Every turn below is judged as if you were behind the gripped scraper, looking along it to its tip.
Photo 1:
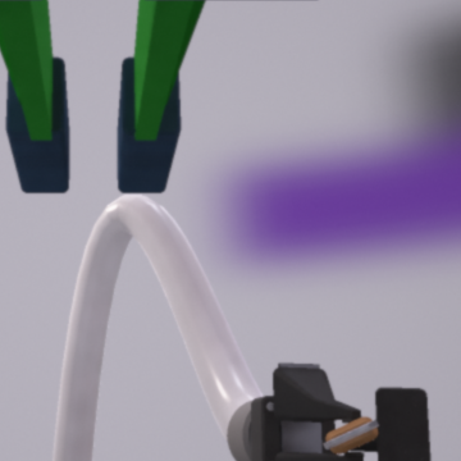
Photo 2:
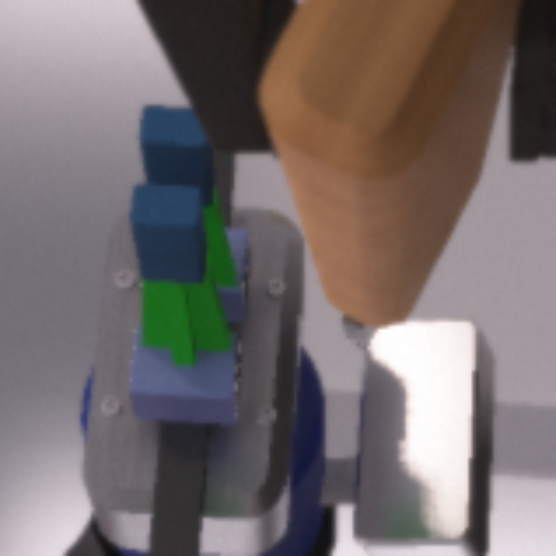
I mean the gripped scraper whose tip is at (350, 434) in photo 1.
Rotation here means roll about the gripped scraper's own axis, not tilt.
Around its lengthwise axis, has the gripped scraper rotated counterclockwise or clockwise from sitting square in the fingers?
Clockwise
